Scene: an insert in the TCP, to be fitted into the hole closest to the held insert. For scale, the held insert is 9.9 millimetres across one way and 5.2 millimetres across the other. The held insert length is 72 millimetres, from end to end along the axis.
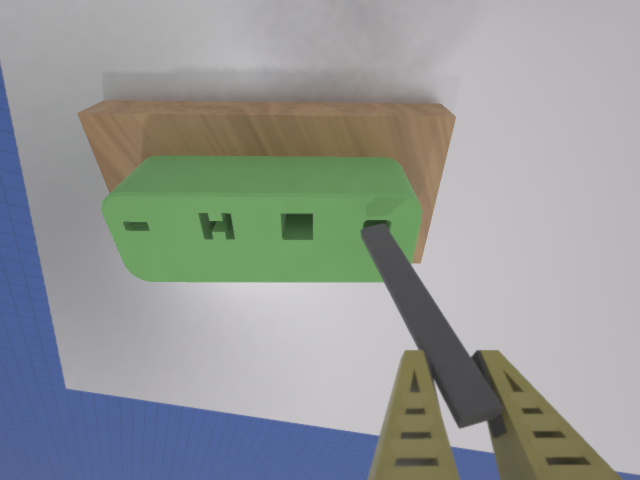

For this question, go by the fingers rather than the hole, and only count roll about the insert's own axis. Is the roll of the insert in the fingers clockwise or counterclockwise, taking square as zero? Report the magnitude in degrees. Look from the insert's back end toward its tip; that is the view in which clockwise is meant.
9.4° counterclockwise
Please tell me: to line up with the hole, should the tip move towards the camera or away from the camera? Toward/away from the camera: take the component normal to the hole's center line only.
away
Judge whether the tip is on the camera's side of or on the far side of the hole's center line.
camera's side
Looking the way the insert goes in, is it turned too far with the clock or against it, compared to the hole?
Against it
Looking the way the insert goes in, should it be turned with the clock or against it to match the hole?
With it
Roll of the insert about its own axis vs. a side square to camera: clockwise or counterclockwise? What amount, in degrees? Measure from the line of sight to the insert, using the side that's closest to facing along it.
20.2° clockwise
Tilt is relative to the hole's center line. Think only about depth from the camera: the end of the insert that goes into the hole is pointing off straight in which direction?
Toward the camera
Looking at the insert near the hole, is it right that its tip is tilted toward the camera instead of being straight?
Yes
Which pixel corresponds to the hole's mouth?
[376, 227]
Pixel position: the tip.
[373, 231]
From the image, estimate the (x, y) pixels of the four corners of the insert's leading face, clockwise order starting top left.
[360, 228], [385, 222], [385, 233], [361, 239]
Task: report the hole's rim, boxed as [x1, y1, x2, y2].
[362, 220, 391, 233]
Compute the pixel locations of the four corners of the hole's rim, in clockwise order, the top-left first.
[363, 220], [391, 220], [389, 233], [362, 233]
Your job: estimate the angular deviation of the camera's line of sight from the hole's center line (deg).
35.0
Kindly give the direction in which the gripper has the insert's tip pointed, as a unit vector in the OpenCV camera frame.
[-0.20, -0.58, 0.79]
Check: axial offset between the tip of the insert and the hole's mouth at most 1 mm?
no
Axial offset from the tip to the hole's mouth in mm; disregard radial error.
8.0 mm
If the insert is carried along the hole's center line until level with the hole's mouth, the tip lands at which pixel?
[370, 220]
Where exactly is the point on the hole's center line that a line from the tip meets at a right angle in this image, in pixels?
[379, 238]
